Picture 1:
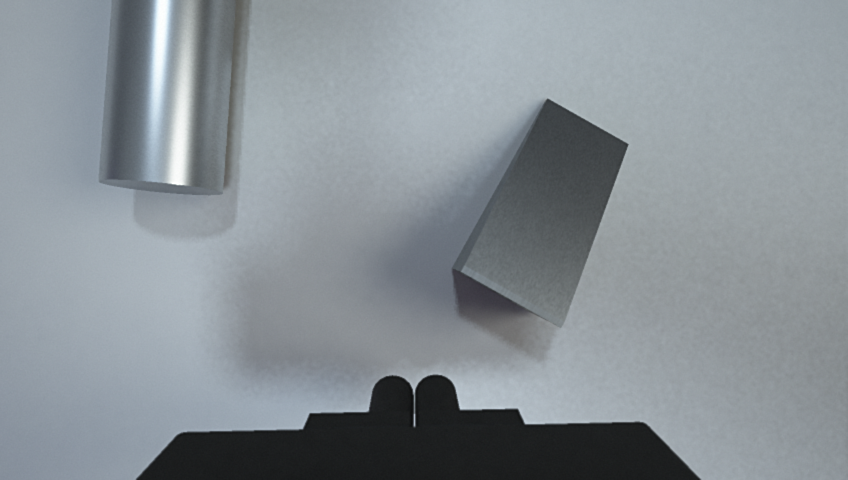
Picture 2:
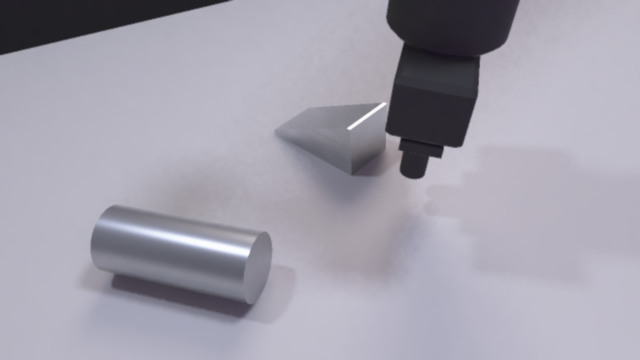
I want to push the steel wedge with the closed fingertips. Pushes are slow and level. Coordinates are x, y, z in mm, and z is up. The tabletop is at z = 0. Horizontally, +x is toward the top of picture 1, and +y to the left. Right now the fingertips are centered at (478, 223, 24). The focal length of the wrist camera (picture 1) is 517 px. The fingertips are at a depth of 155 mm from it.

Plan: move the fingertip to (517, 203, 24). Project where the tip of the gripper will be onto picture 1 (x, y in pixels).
(480, 264)

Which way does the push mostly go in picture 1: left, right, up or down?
up

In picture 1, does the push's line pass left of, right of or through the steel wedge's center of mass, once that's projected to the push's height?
Left of it

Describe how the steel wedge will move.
It slides, and turns clockwise by about 5° (seen from above).
